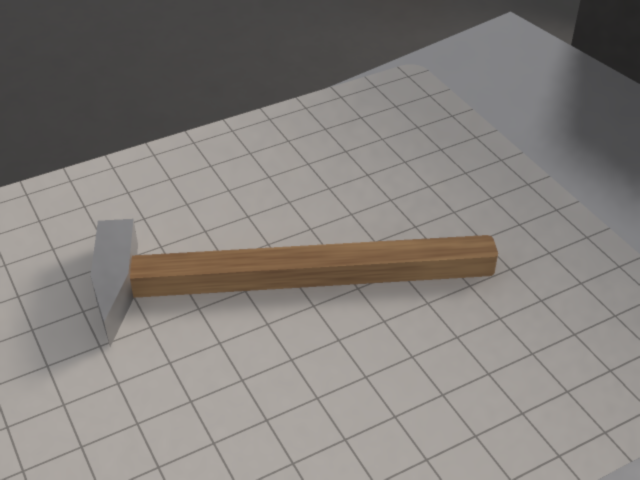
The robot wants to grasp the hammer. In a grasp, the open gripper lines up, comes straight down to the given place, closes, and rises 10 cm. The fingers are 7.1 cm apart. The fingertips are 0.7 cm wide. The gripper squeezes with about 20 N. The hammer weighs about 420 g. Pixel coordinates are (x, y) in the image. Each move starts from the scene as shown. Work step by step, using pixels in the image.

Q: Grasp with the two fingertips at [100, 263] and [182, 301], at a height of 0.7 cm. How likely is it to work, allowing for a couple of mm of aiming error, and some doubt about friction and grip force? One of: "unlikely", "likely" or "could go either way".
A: Way in: a finger hits the hammer at [95, 240].
Answer: unlikely

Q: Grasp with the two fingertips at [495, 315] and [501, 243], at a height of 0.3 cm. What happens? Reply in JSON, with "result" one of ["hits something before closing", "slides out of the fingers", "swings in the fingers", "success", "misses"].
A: Way in: clear.
The fingers overlap it by 1.5 cm from their tips.
They meet a corner or a slope.
That's too steep for friction to hold.
Answer: {"result": "slides out of the fingers"}
